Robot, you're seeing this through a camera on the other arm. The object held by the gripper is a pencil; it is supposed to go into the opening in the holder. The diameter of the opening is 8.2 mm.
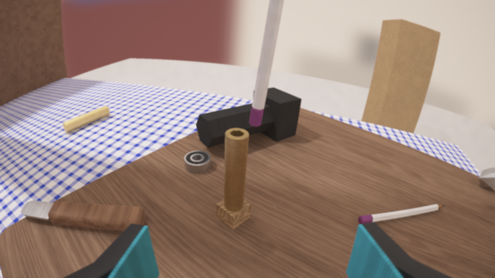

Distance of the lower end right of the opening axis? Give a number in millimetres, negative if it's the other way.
10.1
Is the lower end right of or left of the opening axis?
right
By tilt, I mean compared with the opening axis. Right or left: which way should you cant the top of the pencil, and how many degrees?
Left, 4 degrees
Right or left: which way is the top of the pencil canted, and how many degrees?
Right, 4 degrees
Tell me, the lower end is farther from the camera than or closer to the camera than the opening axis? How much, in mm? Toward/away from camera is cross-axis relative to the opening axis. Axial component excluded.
farther, 2.9 mm
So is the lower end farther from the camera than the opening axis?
yes
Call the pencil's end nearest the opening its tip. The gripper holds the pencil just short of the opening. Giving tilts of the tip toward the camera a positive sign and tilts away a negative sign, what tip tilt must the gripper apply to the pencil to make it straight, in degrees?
+2°
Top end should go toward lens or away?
away
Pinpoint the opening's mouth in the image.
(237, 133)
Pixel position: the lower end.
(254, 124)
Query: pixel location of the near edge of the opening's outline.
(236, 136)
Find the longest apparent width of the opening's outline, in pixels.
14 px
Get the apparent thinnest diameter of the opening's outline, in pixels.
6 px
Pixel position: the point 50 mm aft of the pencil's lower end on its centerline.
(269, 41)
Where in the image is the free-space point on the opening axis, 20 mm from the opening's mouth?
(238, 101)
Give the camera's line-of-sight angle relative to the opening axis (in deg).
62 degrees
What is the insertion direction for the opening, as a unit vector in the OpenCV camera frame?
[-0.07, 0.87, 0.49]
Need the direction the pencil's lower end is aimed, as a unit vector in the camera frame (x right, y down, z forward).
[-0.14, 0.85, 0.51]
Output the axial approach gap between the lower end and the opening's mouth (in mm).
5.0 mm
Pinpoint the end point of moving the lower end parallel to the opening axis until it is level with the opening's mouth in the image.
(254, 132)
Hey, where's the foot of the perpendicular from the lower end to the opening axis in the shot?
(237, 125)
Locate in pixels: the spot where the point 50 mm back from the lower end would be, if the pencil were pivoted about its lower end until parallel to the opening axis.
(262, 40)
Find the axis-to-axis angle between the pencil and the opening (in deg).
5 degrees
